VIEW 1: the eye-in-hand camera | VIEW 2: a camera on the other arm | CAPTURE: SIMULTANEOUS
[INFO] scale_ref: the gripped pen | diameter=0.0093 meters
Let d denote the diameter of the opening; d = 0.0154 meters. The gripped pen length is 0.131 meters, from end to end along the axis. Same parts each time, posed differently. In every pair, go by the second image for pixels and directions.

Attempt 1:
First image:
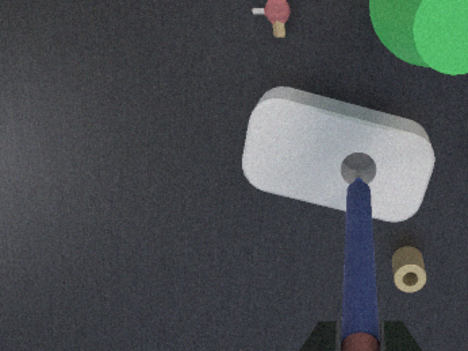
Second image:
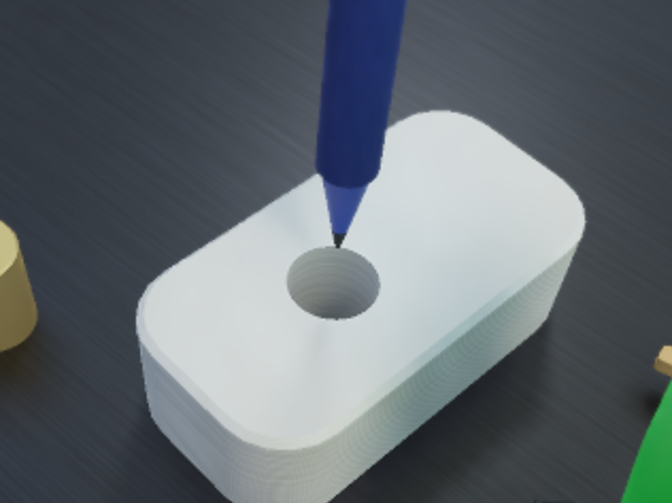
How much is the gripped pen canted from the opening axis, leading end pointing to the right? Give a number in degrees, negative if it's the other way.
0

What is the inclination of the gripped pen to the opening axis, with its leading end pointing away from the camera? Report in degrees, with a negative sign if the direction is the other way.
0

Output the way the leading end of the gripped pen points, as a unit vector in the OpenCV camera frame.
[-0.05, 0.53, 0.85]

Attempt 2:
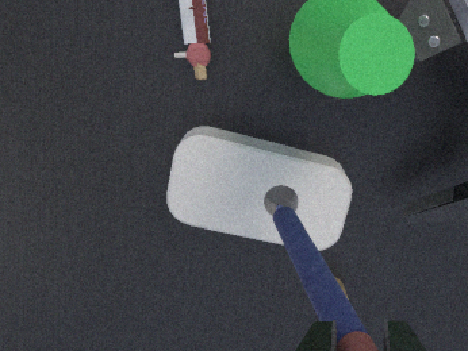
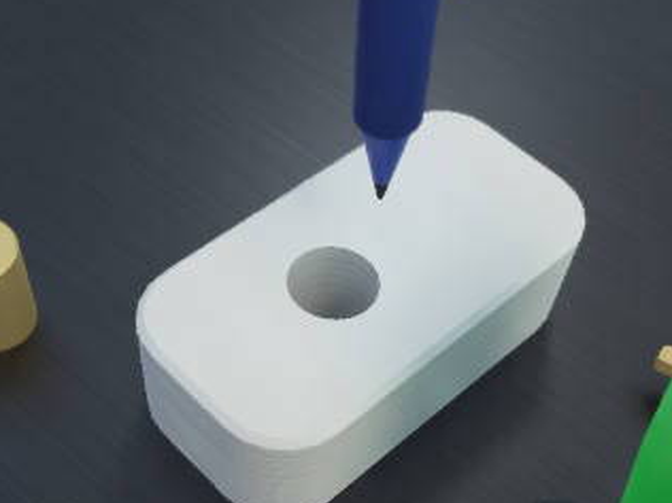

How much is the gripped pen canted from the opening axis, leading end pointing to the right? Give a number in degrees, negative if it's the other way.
+3

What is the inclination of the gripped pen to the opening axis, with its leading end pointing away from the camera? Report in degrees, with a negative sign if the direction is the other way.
+6

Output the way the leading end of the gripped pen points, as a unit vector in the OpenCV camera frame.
[0.01, 0.45, 0.90]

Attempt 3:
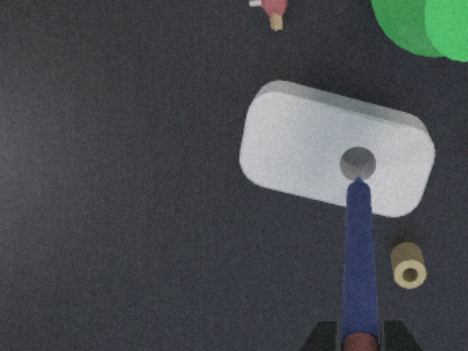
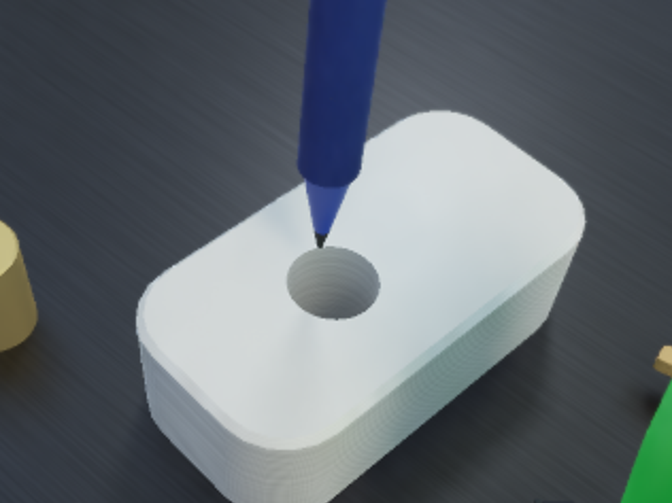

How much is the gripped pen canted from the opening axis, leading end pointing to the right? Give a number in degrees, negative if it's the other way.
-1

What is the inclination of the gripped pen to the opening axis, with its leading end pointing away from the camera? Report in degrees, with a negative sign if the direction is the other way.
-1

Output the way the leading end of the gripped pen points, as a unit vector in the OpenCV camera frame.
[-0.06, 0.54, 0.84]
